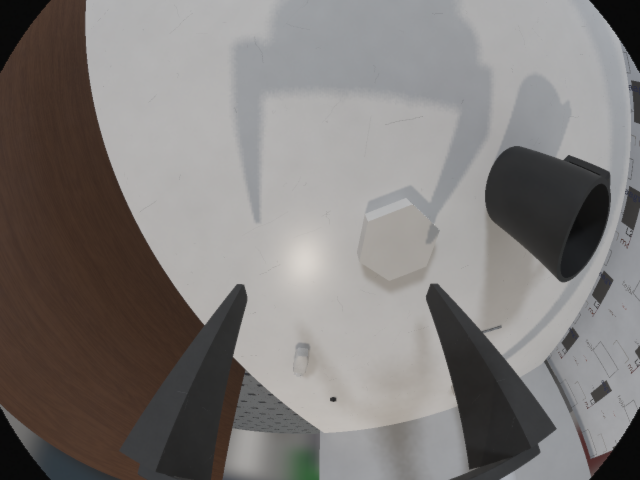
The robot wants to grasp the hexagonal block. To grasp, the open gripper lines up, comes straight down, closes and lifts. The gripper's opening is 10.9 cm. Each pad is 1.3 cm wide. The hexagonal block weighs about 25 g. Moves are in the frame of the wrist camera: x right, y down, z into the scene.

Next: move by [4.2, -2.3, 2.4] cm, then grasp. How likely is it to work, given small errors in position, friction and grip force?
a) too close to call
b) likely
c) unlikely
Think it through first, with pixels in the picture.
Open fingertips: [318, 249] and [461, 249]
Their height above the table: 0.8 cm
Way in: clear.
The fingers overlap it by 0.4 cm from their tips.
Width at the pads: 5.2 cm
Once gripped, the pads press on it about 5° from head-on.
Weight: about 25 g
Center of mass: [397, 241], 0.5 cm horizontally from the middle of where it's gripped
The pads can hold that.
Answer: b
